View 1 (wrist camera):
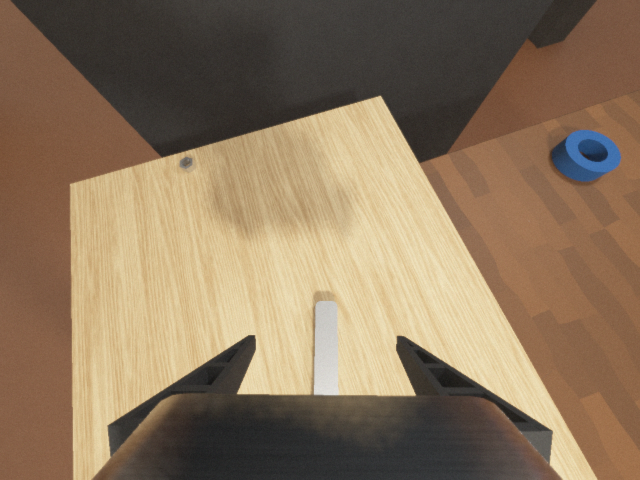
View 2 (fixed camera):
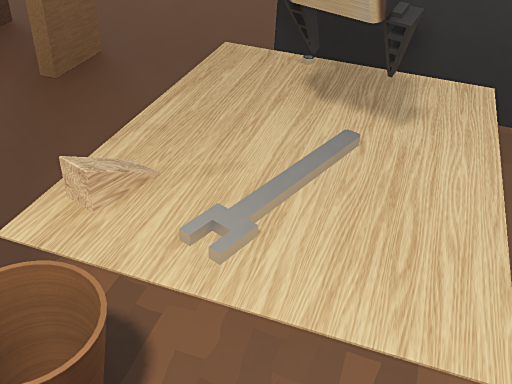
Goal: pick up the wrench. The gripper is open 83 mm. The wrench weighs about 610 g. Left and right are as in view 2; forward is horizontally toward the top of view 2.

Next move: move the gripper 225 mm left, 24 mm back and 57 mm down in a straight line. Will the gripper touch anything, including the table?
No
